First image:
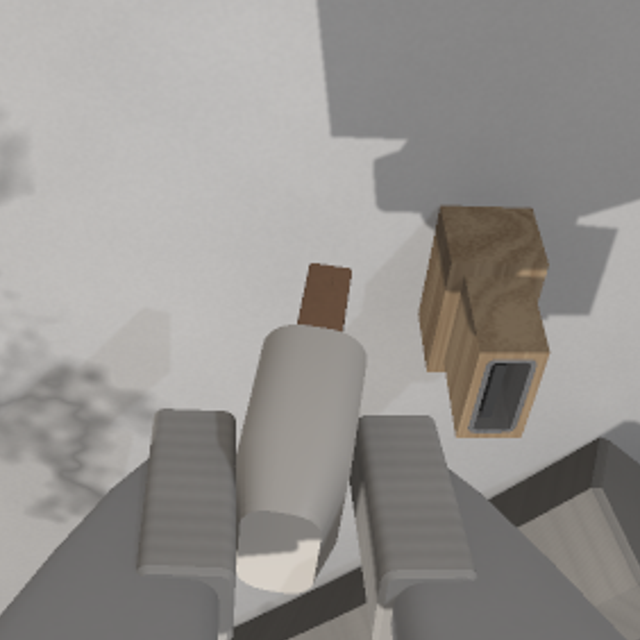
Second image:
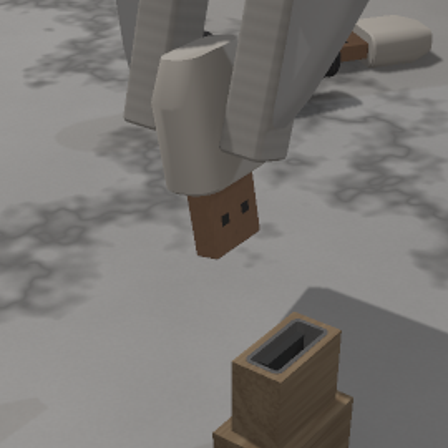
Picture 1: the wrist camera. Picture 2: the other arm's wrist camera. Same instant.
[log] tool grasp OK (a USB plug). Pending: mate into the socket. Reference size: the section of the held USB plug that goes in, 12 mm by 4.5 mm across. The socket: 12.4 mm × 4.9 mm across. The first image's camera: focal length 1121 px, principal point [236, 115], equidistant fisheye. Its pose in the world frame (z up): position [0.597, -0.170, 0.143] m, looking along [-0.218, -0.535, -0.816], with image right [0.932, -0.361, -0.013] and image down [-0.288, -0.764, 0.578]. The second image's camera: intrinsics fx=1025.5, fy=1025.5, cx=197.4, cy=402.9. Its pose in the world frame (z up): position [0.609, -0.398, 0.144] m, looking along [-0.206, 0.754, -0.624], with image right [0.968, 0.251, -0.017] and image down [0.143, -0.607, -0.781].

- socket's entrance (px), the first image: [501, 397]
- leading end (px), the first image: [326, 304]
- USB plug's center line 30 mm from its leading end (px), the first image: [281, 536]
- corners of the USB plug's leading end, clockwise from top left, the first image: [309, 260], [352, 267], [341, 346], [300, 339]
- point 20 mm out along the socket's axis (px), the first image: [528, 534]
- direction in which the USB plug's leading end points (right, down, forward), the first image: [0.19, -0.56, 0.80]
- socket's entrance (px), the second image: [287, 345]
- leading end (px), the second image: [229, 243]
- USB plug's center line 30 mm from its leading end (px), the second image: [201, 60]
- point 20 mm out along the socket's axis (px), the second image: [293, 223]
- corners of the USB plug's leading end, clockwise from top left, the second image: [196, 256], [239, 227], [261, 230], [218, 260]
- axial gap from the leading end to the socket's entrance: 1.5 mm
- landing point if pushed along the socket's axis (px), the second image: [229, 251]
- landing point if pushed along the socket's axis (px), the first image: [325, 295]
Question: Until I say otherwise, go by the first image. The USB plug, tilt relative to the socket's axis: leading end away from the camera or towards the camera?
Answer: away
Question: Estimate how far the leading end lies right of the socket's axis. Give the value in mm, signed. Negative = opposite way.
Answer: -18.2
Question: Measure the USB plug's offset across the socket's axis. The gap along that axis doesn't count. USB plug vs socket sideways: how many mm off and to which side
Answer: 18.2 mm, left
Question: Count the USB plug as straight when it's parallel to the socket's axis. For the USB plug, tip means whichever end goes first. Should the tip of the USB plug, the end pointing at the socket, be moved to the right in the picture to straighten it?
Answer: No
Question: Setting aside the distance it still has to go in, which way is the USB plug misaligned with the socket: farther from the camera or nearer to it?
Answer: Nearer
